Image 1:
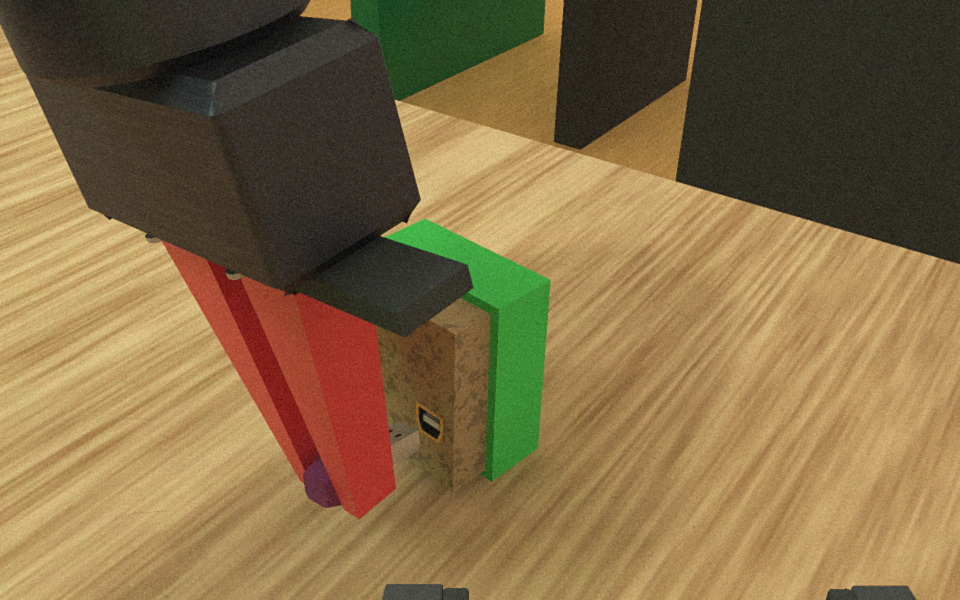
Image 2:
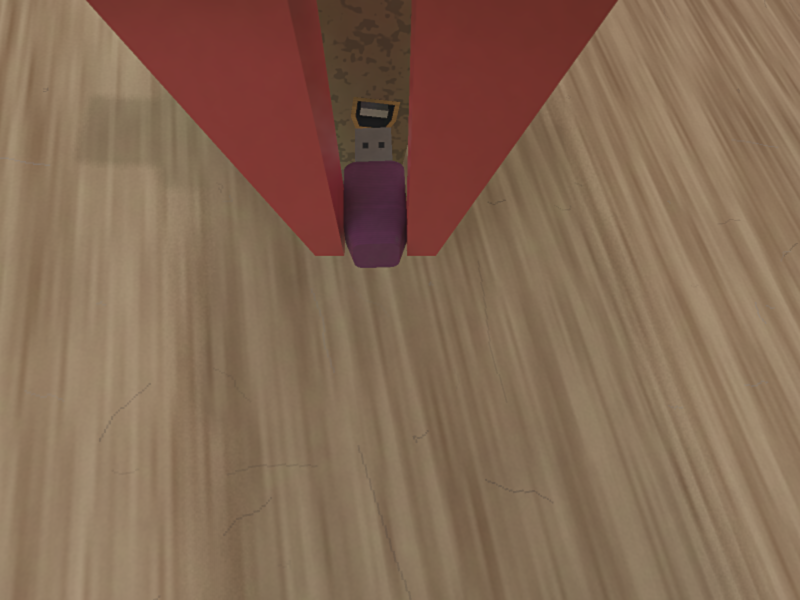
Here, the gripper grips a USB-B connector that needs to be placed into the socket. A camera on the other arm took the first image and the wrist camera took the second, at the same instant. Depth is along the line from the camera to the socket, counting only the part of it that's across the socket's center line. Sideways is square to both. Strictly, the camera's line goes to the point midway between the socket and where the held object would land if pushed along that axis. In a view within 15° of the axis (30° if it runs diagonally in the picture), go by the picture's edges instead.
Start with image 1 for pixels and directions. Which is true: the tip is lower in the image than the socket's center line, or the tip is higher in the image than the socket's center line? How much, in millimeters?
0.0 mm

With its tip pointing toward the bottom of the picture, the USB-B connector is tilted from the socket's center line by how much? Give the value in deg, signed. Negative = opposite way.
+2

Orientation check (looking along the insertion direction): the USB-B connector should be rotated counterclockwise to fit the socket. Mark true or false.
False

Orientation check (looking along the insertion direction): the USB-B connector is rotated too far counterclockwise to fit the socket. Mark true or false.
True

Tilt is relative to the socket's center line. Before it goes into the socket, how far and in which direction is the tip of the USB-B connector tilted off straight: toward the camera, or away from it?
3° away from the camera

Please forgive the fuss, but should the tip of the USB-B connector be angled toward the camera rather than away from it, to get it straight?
Yes
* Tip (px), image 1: [410, 436]
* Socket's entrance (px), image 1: [429, 423]
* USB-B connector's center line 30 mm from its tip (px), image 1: [324, 485]
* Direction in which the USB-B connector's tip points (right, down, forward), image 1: [0.68, -0.32, 0.66]
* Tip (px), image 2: [373, 139]
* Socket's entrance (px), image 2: [374, 115]
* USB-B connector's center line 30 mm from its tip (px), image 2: [376, 244]
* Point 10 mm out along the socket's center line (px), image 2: [374, 148]
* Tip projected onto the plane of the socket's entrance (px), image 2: [373, 116]
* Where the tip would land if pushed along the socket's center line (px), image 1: [429, 424]
